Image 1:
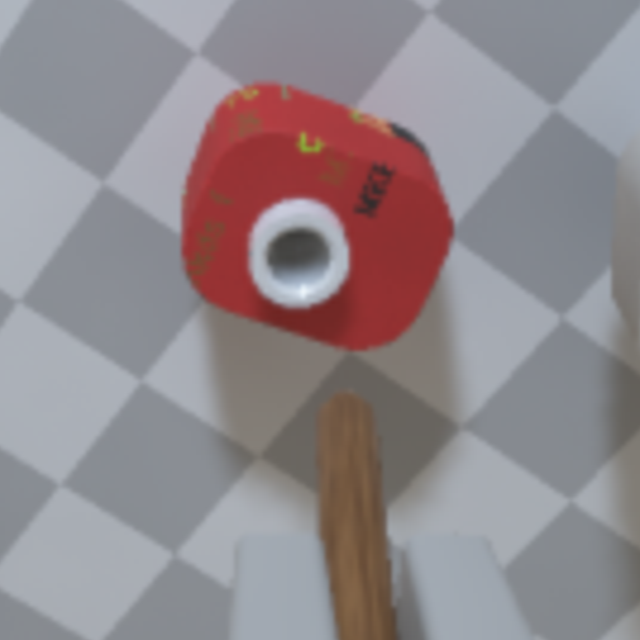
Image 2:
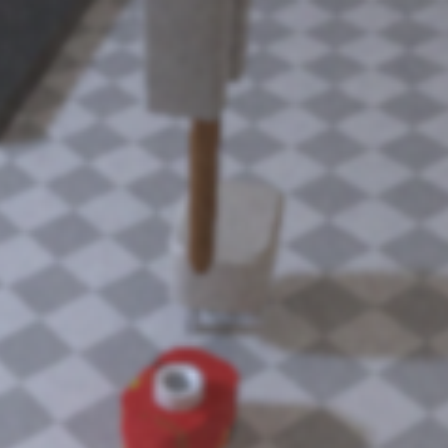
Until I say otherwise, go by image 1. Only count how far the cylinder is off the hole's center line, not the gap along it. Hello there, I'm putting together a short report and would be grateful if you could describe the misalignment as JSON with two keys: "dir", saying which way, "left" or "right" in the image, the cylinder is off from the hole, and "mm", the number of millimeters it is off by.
{"dir": "right", "mm": 3}
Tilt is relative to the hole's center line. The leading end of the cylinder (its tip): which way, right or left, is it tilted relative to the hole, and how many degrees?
Right, 3°
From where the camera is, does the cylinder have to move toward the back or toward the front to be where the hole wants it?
front
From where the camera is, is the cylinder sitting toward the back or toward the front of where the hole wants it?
back
